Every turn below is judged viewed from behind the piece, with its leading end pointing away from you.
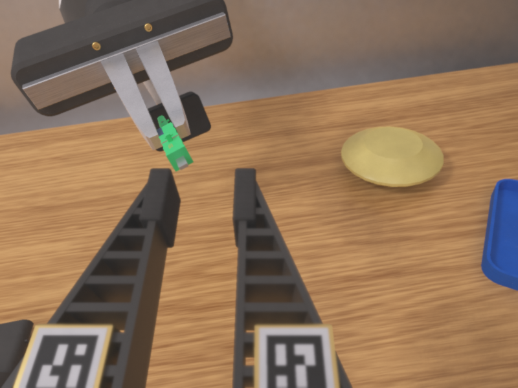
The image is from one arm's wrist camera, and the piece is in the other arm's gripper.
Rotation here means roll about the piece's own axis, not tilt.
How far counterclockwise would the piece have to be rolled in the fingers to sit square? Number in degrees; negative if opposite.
5
